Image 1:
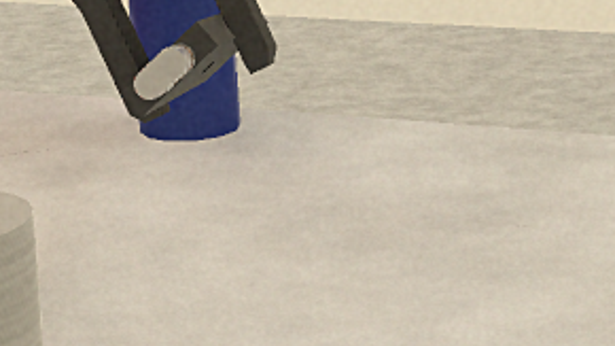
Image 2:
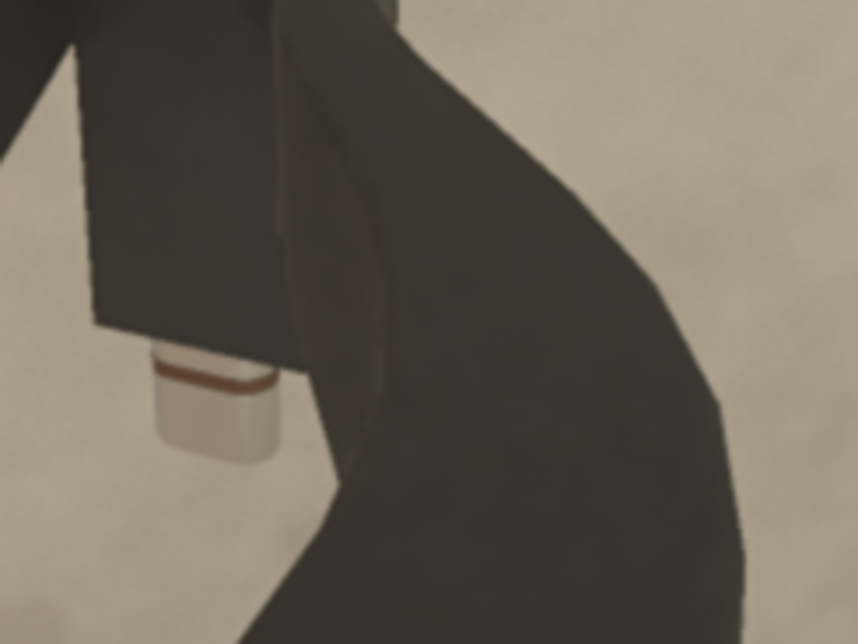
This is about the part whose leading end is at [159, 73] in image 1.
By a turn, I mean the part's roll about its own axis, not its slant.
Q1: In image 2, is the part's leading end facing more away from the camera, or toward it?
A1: Away
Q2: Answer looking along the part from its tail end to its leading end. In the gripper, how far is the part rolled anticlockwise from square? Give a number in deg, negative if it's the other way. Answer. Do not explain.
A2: -18
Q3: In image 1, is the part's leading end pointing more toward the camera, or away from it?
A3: Toward
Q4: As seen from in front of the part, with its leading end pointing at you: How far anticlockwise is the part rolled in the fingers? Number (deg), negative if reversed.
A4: 18
